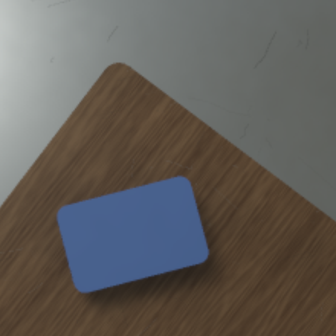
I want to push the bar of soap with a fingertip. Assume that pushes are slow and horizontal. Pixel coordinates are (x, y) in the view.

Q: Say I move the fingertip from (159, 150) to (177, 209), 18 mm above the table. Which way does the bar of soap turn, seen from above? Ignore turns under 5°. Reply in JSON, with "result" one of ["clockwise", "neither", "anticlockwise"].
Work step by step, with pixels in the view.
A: In the view, it goes mostly down.
The center of mass is at (130, 234).
The push's line passes right of the center of mass.
Pushing down, right of the center of mass, turns it clockwise.
Answer: {"result": "clockwise"}
